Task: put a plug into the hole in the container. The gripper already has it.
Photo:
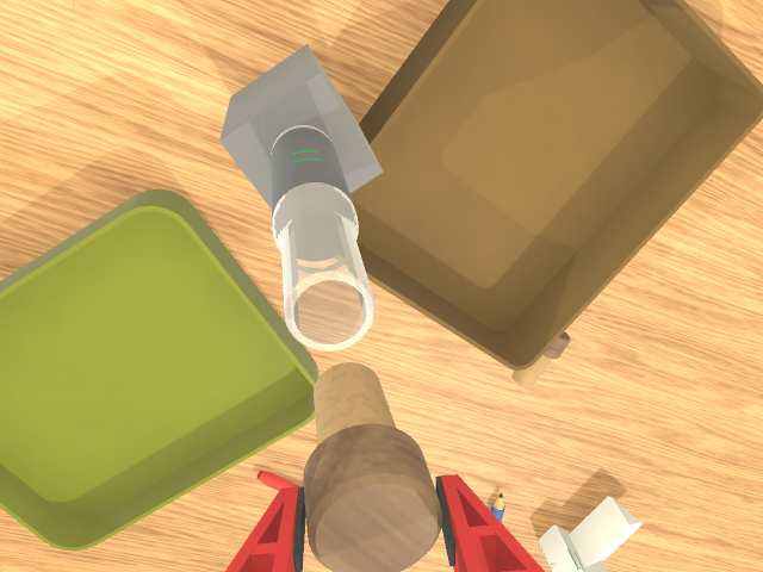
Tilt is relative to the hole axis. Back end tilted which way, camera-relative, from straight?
Toward the camera.
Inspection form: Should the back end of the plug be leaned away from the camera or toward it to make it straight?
The back end should be leaned 2° away from the camera.
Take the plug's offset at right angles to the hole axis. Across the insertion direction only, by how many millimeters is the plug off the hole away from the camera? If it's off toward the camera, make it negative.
+10.1 mm
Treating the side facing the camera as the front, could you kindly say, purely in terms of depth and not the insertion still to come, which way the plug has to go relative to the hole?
Toward the front
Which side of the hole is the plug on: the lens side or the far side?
the far side
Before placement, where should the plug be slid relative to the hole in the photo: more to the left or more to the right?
It should be slid more to the left.
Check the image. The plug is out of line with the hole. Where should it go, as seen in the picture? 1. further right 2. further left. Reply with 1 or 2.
2
